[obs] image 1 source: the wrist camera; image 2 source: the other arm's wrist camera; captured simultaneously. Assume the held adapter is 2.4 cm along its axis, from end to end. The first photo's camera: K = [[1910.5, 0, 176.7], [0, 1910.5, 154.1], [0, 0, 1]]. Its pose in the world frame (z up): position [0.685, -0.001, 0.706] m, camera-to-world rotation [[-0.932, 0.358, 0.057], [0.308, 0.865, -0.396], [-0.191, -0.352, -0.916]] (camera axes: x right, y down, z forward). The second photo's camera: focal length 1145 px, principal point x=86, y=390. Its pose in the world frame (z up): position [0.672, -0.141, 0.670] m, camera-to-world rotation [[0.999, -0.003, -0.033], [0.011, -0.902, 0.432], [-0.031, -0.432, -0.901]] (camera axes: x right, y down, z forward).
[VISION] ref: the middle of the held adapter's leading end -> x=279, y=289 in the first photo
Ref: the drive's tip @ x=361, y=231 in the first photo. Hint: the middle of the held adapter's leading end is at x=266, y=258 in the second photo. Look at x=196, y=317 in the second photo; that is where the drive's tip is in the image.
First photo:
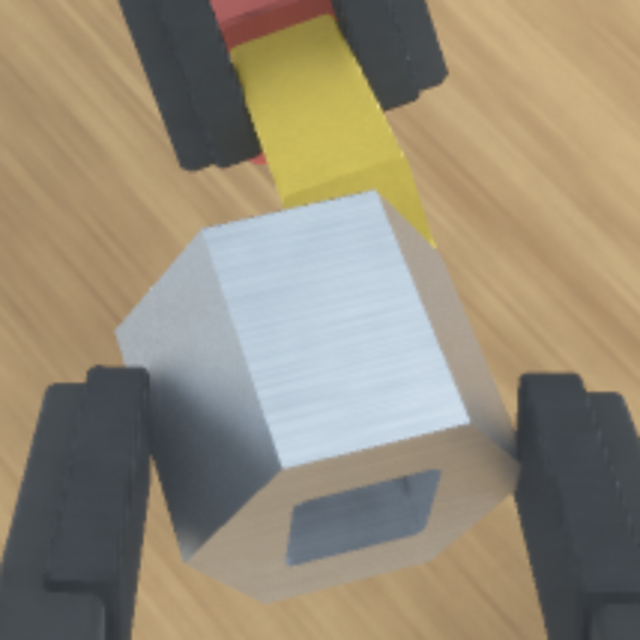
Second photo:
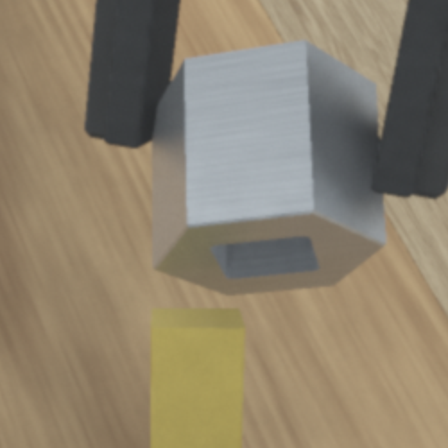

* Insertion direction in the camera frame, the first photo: [-0.10, -0.41, 0.91]
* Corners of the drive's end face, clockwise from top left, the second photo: x=151, y=308, x=239, y=308, x=245, y=328, x=150, y=328
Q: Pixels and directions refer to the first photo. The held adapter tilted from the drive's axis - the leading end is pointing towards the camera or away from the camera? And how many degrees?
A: 31 degrees towards
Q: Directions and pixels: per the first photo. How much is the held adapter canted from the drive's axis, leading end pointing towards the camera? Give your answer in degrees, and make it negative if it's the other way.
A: 31
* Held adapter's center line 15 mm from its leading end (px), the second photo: x=262, y=157
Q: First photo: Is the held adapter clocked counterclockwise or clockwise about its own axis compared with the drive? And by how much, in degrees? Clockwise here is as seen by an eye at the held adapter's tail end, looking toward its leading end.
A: 14 degrees clockwise
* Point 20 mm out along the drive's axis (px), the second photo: x=198, y=172
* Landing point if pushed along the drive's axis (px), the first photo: x=266, y=247
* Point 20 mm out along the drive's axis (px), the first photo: x=404, y=332
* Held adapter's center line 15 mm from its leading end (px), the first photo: x=329, y=430
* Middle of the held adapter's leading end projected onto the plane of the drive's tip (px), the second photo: x=264, y=320
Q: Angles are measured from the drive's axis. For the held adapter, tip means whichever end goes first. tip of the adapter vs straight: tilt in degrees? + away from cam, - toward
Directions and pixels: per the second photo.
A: -31°
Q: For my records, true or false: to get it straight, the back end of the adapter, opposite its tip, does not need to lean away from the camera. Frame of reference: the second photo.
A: True
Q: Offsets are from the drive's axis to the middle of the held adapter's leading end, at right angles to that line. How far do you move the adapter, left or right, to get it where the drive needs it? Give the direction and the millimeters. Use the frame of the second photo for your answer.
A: 9.3 mm left
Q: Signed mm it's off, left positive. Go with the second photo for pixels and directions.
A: -9.3 mm
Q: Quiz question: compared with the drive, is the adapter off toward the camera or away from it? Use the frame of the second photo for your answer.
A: Toward it
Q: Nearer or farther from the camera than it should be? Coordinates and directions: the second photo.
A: nearer
